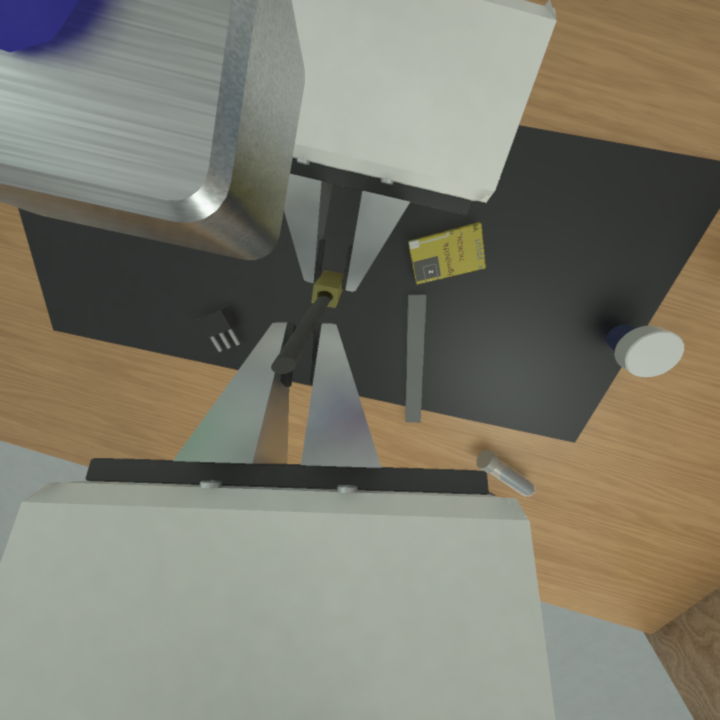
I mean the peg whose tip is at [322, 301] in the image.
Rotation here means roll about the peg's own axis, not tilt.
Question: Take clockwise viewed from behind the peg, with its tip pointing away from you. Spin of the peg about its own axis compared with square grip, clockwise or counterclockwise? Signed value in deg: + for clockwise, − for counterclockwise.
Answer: -22
